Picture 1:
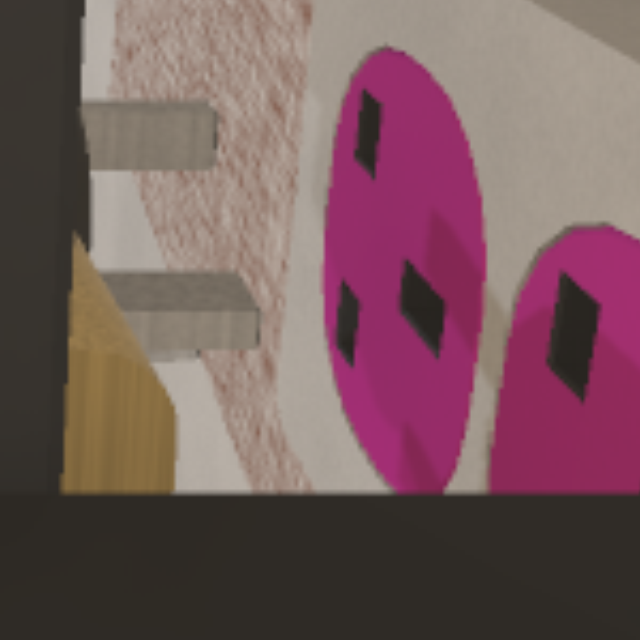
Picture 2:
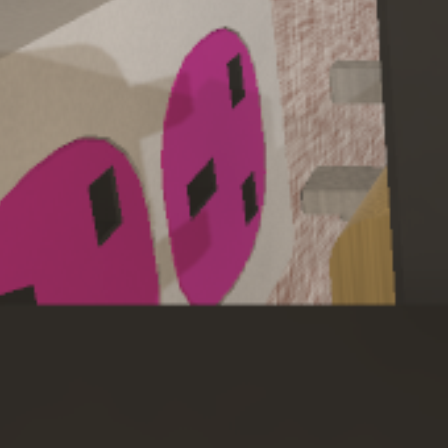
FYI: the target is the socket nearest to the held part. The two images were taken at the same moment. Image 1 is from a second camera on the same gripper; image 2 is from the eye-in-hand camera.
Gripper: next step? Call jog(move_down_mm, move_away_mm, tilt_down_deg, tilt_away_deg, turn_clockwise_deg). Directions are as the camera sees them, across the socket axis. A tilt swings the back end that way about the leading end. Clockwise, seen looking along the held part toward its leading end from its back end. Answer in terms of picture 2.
jog(0.0, 0.1, 0, 0, 0)
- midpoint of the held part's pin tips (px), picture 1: (229, 273)
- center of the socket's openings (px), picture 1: (391, 270)
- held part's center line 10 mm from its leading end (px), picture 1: (128, 274)
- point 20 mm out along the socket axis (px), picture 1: (190, 273)
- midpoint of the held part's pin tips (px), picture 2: (321, 167)
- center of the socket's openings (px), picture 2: (221, 165)
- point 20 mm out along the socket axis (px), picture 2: (345, 167)
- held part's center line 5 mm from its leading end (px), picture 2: (352, 167)
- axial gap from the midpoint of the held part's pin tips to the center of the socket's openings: 16.2 mm
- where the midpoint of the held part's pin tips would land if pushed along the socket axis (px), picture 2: (221, 166)
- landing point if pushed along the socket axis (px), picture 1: (391, 271)
